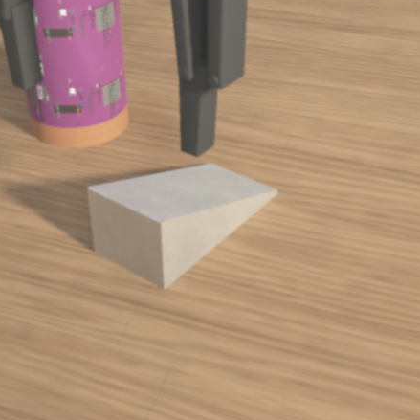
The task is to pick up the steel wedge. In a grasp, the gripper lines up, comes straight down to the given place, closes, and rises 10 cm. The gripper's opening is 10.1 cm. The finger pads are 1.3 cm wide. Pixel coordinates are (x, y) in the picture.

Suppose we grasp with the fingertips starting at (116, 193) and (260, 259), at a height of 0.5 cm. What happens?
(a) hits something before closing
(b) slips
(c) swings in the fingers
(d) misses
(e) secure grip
e
